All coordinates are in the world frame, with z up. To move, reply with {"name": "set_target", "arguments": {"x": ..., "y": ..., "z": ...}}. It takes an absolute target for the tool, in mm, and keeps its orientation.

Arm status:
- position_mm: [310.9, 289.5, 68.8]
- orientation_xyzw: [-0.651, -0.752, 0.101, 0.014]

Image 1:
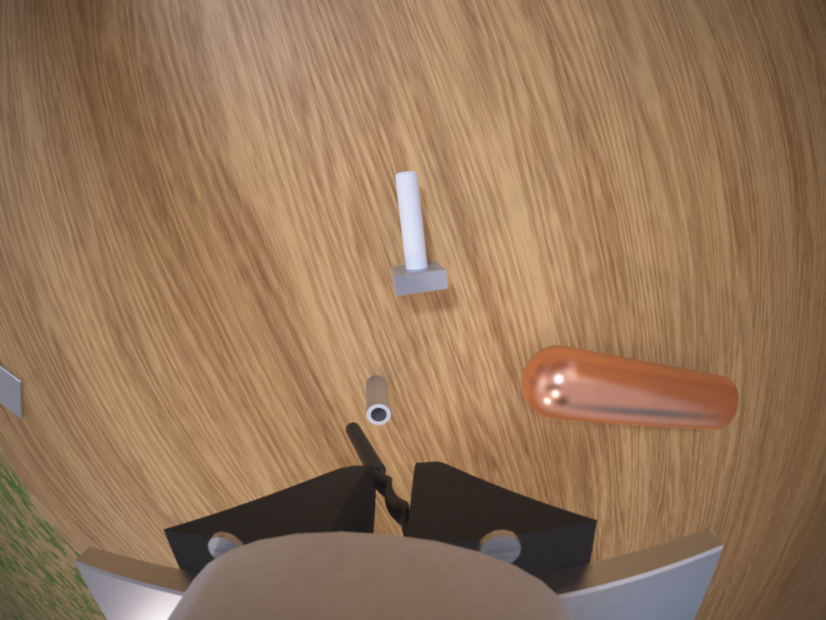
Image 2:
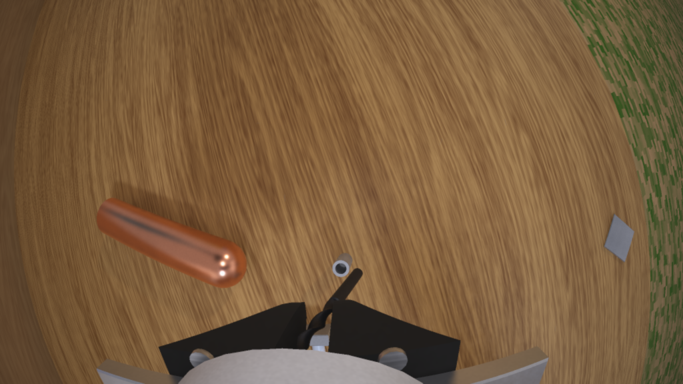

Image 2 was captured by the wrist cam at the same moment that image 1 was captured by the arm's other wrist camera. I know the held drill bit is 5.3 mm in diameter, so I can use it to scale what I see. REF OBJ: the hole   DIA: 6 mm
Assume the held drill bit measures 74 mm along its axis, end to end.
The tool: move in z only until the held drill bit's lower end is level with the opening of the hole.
{"name": "set_target", "arguments": {"x": 310.9, "y": 289.5, "z": 59.9}}

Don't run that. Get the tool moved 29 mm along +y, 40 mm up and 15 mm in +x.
{"name": "set_target", "arguments": {"x": 325.9, "y": 318.5, "z": 108.8}}
